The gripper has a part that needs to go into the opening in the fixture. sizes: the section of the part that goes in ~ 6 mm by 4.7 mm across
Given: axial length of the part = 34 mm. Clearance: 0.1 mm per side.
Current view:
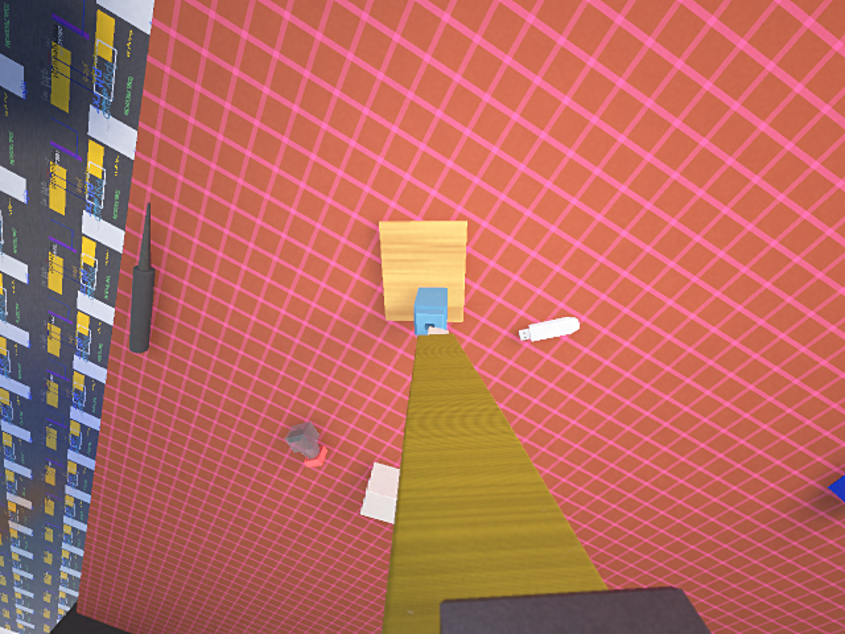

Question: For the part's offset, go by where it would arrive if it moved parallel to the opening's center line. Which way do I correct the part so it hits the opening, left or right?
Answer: left

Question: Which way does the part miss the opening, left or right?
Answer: right

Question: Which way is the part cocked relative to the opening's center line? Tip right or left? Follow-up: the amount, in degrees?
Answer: Can't tell exactly from this view: probably between 11° left and 31° right. I'd look again from closer, or from another side.

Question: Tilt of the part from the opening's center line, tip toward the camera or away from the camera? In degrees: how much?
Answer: Unclear from this view: somewhere between 16° toward and 32° away. I'd look again from closer, or from another side.

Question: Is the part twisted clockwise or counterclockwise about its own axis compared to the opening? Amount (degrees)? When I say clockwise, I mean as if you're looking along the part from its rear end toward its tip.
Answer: Can't tell exactly from this view: somewhere between 34° clockwise and 0°. A closer look or another angle would help.
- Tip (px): (438, 330)
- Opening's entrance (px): (429, 326)
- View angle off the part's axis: 23°
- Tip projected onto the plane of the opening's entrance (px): (438, 326)
